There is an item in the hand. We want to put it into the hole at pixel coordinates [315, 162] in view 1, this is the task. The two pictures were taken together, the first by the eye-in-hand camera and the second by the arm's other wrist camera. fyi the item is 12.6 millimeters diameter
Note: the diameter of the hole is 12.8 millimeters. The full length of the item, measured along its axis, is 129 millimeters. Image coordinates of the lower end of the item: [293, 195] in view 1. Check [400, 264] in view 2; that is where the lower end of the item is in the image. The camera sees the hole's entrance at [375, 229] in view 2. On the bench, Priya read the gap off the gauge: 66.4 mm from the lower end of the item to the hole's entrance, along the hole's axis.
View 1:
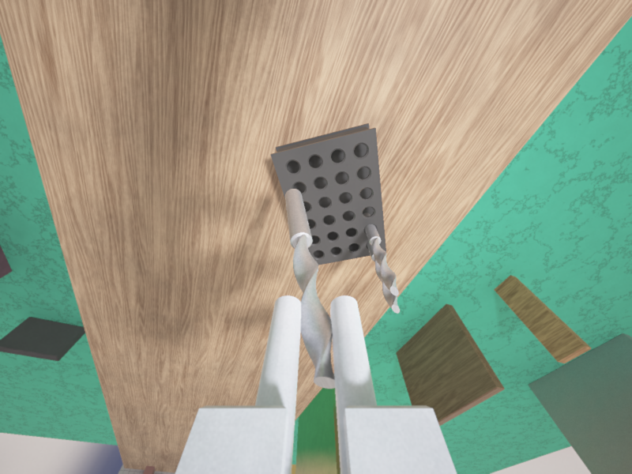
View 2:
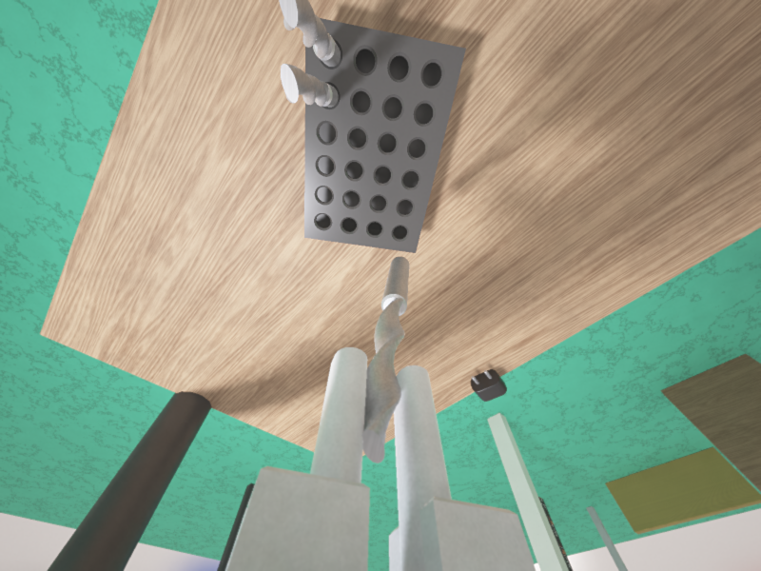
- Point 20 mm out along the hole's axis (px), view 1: [315, 168]
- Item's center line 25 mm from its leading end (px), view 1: [296, 212]
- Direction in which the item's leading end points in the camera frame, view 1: [-0.16, -0.60, 0.78]
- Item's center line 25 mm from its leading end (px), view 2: [397, 279]
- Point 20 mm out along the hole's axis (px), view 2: [374, 238]
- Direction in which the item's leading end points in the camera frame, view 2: [0.12, -0.42, 0.90]
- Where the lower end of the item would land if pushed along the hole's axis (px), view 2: [395, 228]
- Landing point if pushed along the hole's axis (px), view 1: [298, 169]

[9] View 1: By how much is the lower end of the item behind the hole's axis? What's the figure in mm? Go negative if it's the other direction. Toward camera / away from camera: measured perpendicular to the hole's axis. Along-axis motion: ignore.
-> 9.4

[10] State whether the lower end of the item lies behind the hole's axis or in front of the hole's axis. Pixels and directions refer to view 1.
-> Behind

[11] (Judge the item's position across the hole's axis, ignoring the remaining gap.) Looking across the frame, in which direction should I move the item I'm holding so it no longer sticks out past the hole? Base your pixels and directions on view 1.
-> To the right.

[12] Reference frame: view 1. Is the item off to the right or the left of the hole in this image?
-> The left

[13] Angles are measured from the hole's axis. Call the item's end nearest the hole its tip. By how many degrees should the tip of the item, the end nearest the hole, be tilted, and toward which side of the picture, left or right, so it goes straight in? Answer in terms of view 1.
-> 9.6° to the right

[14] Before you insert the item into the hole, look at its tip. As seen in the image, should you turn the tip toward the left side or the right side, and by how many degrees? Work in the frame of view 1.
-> The right side, 9.6 degrees

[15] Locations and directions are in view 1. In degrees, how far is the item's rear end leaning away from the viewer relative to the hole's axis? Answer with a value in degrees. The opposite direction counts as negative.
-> 3.0

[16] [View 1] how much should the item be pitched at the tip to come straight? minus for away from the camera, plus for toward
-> -3.0°

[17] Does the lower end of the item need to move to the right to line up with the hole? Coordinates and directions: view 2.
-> No

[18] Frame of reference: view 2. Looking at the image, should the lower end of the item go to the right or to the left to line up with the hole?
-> Left
